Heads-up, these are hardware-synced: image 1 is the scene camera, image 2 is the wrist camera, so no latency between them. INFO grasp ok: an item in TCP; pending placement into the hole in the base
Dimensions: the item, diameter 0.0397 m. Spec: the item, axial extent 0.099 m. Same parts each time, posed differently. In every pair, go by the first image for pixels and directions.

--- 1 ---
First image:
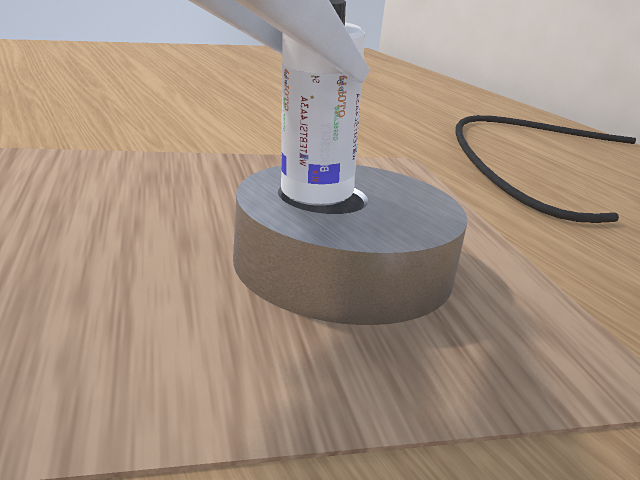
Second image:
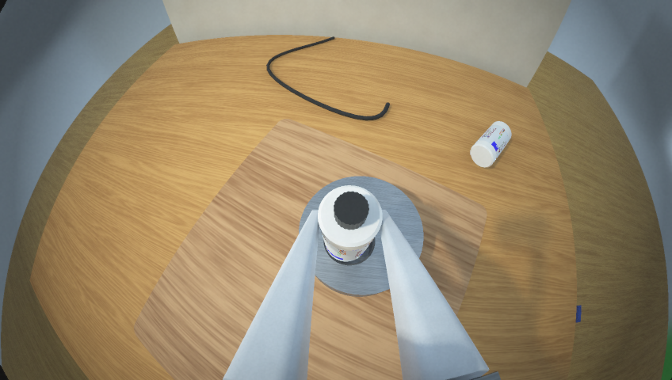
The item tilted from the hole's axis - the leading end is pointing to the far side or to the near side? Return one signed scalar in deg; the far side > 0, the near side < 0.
4
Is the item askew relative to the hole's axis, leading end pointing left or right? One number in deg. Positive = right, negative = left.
4
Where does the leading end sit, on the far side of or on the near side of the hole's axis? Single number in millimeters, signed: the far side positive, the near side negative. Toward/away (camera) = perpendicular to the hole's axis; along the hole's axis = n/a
1.3
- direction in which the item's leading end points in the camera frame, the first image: [-0.04, 0.87, 0.49]

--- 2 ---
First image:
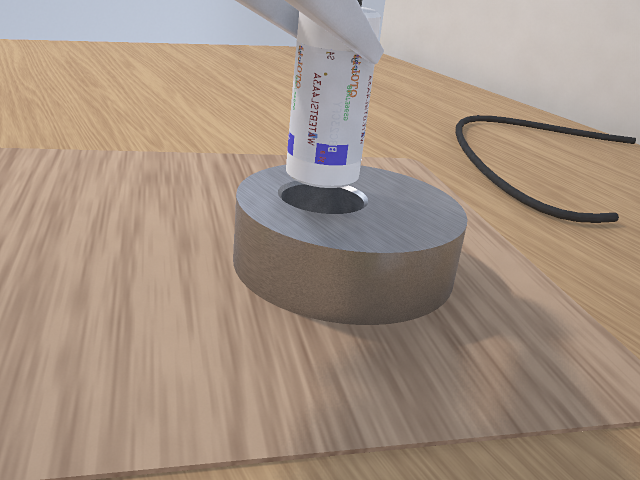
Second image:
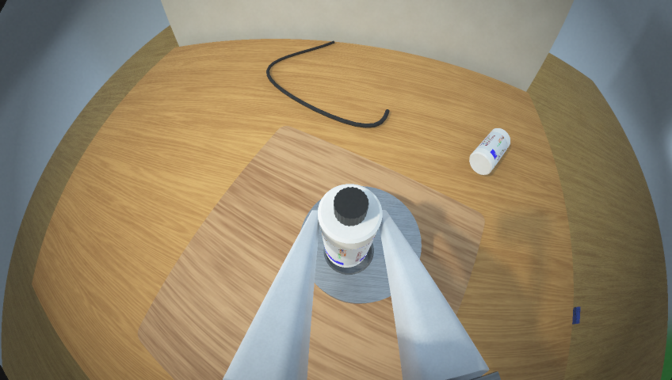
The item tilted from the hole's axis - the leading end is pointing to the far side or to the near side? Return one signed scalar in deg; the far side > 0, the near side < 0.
0
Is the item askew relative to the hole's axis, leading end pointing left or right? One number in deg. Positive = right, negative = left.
0
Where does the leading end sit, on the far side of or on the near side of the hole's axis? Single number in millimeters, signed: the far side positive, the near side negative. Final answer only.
1.9
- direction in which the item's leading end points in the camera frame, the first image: [-0.10, 0.90, 0.43]

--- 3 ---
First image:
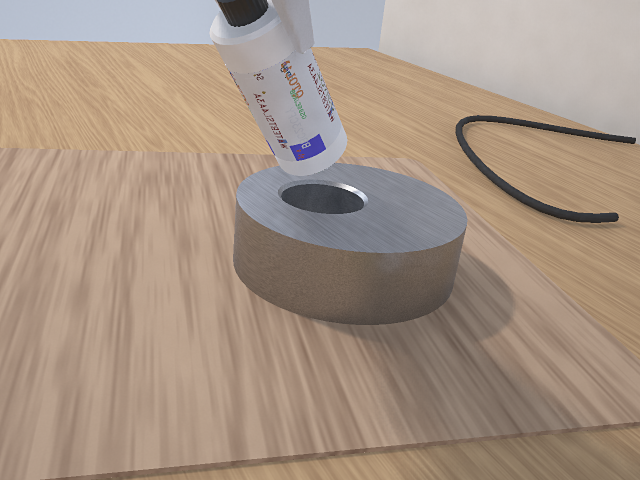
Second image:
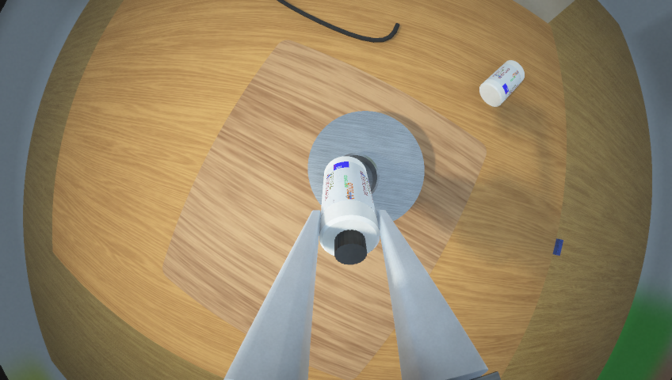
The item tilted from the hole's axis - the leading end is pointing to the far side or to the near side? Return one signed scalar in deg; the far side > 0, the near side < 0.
26
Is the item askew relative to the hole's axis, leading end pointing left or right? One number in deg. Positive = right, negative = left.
24
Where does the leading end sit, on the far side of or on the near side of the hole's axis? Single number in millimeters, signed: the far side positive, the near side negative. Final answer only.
8.2
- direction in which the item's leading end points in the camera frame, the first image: [0.33, 0.61, 0.72]

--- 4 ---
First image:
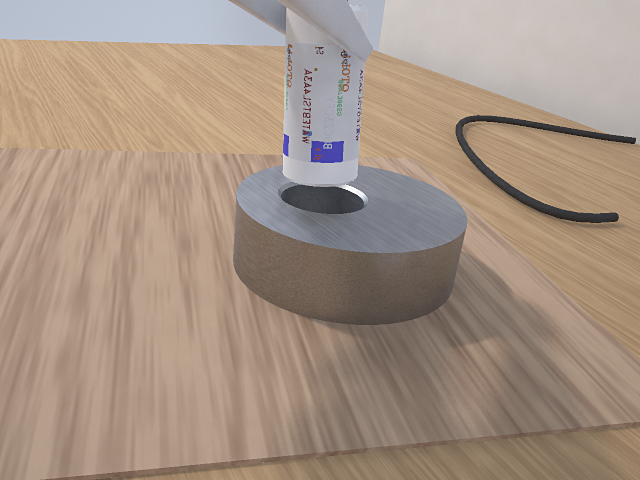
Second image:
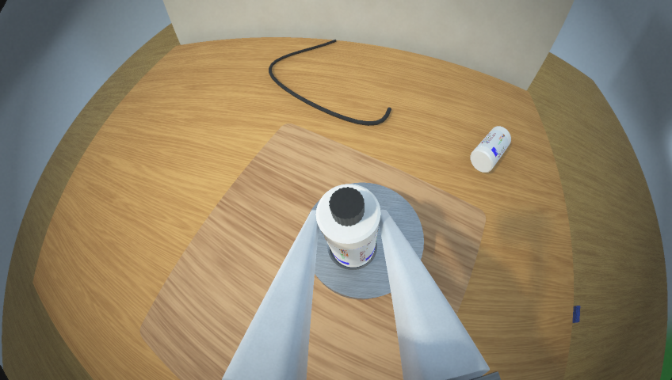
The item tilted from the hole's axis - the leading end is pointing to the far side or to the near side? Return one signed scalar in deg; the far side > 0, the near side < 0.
-4
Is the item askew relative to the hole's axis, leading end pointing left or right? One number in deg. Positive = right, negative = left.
4
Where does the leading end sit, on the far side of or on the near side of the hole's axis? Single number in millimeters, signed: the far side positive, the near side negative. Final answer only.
-3.4
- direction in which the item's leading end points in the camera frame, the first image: [-0.04, 0.93, 0.36]

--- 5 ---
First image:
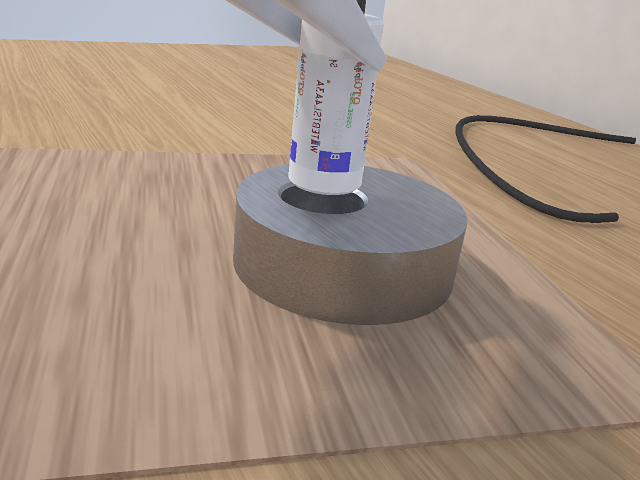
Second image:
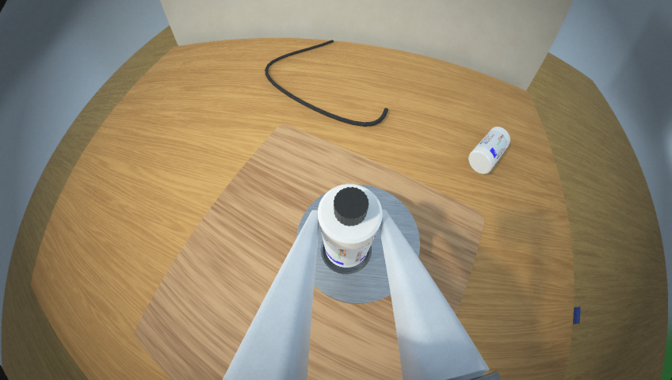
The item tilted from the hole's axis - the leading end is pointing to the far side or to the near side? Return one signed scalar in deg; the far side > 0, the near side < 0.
0
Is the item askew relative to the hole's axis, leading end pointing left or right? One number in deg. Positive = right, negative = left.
0
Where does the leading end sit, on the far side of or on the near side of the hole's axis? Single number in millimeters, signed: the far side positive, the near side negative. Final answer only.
0.0
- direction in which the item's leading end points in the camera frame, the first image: [-0.10, 0.90, 0.43]
